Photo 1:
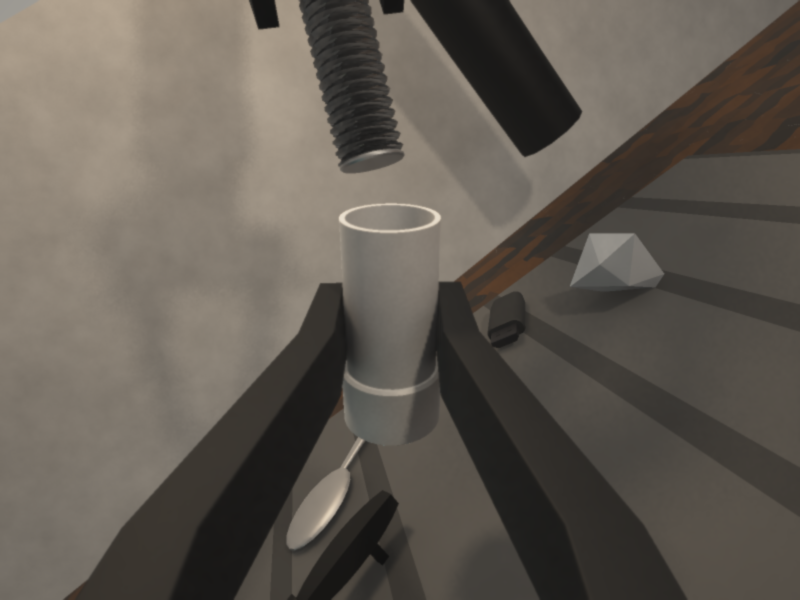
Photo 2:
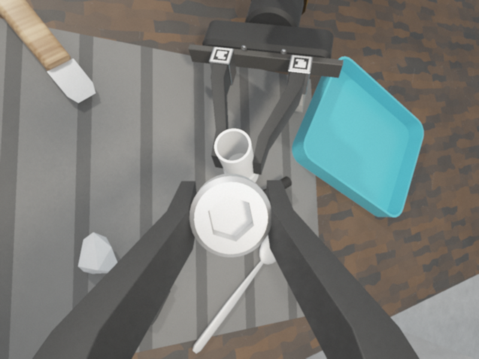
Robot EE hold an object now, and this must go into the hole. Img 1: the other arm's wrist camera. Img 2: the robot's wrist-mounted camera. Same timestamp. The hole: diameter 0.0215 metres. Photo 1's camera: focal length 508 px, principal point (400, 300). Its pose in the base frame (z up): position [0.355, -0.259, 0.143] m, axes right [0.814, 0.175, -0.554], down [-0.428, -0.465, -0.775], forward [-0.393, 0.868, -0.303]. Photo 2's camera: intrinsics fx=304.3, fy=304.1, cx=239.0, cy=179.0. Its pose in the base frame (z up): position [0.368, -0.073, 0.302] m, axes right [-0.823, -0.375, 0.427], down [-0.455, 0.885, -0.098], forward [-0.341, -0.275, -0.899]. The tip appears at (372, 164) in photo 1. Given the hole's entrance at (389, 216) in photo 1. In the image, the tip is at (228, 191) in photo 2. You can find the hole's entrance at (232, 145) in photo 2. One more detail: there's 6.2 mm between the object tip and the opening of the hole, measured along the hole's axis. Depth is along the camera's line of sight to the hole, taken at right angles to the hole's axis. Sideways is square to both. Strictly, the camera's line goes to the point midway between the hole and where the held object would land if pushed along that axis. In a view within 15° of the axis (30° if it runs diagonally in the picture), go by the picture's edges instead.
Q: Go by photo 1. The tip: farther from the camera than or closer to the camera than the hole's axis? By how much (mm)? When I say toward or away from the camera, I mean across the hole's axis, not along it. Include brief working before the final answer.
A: Photo 1: tip at (372, 164), hole at (389, 216)
Photo 2: tip at (228, 191), hole at (232, 145)
Let g be the gap along the axis, d the offset away from photo 1's camera, and s the offset to the right in photo 1
s ≈ -4.2 mm
In photo 1 it looks 15.0 mm out along the axis: 0.96 g + 0.28 d = 15.0
In photo 2 it looks -25.2 mm out along the axis: 0.42 g - 0.8 d + 0.42 s = -25.2
Solving: g = 6.1 mm, d = 32.5 mm
Answer: 32.5 mm farther
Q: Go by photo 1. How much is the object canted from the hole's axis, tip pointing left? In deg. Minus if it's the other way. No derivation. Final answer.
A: -13
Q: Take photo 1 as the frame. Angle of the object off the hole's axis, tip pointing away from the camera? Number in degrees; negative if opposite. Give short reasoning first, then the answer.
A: If it were straight, the object would be seen about 79° from end-on
It's seen about 101° from end-on
Its rear end leans 101 - 79 = 22° farther from the camera, so its tip points closer to the camera
Answer: -22
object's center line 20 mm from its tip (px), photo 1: (356, 95)
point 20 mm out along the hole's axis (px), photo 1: (389, 128)
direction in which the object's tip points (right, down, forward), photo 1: [0.23, 0.97, 0.07]
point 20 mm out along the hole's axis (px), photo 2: (227, 132)
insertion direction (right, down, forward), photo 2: [0.12, 0.29, 0.95]
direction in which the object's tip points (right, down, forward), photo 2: [-0.05, -0.10, 0.99]
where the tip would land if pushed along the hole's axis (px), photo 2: (230, 193)
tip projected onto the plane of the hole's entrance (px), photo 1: (373, 185)
